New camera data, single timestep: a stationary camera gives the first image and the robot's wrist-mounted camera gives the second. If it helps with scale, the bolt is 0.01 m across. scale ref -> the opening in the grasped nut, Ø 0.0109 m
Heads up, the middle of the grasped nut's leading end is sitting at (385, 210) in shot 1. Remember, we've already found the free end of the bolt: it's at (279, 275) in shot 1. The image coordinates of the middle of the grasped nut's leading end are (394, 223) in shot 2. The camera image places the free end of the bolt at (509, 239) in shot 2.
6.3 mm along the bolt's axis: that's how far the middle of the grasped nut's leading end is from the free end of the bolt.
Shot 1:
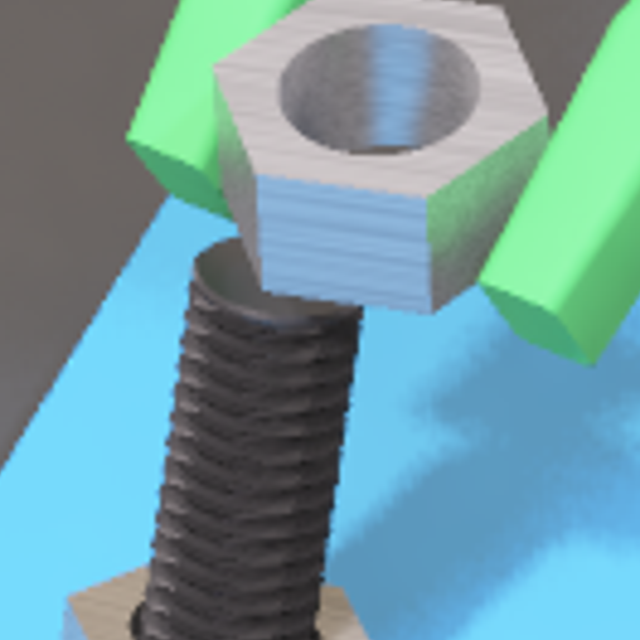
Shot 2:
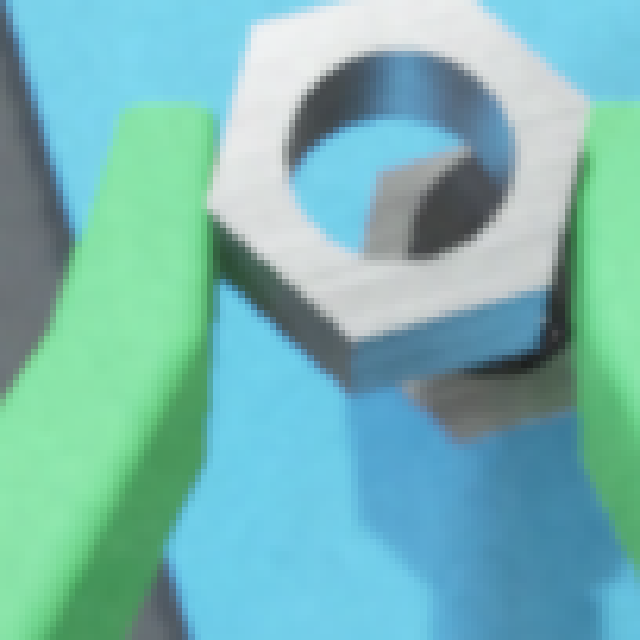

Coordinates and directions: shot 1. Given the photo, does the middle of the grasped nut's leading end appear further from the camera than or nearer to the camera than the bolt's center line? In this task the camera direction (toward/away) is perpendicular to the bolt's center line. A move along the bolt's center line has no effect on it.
nearer
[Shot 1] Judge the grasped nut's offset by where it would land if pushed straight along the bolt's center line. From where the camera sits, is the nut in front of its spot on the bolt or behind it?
in front
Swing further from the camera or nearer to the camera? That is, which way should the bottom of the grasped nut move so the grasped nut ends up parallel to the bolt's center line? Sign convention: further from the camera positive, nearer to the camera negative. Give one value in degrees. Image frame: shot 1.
-13
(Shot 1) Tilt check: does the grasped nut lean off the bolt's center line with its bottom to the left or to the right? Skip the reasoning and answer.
right
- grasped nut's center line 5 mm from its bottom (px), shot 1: (381, 139)
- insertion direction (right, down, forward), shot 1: [-0.13, 0.88, 0.46]
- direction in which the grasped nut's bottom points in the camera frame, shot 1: [0.04, 0.77, 0.64]
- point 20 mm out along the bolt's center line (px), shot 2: (523, 191)
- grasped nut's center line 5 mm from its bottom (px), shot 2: (397, 183)
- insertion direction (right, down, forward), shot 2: [0.00, 0.09, 1.00]
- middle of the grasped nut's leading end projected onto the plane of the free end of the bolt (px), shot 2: (394, 237)
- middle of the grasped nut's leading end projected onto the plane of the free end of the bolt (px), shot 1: (369, 312)
